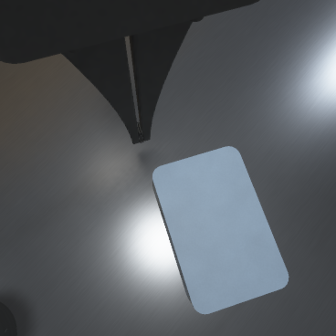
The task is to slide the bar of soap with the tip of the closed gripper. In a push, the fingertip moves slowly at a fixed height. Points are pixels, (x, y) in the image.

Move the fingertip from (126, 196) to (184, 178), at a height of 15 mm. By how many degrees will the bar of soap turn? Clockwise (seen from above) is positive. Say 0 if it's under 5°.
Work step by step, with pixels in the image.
In the image, it goes mostly right.
The center of mass is at (212, 225).
The push's line passes above the center of mass.
Pushing right, above the center of mass, turns it clockwise.
Answer: 22
